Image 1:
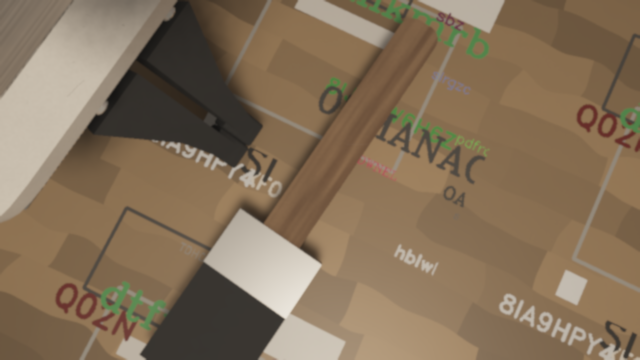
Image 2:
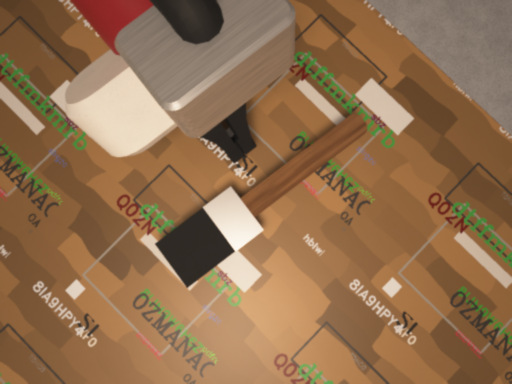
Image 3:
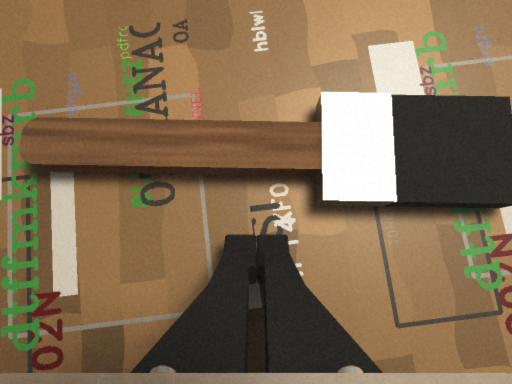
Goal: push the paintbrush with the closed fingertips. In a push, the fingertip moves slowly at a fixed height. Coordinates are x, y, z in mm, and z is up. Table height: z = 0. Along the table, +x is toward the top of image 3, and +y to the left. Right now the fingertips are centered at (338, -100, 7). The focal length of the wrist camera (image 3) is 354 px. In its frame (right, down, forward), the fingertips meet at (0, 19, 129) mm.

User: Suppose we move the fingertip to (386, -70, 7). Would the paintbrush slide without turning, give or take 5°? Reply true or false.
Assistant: false

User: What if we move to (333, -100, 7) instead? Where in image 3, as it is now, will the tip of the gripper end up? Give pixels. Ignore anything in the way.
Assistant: (256, 258)
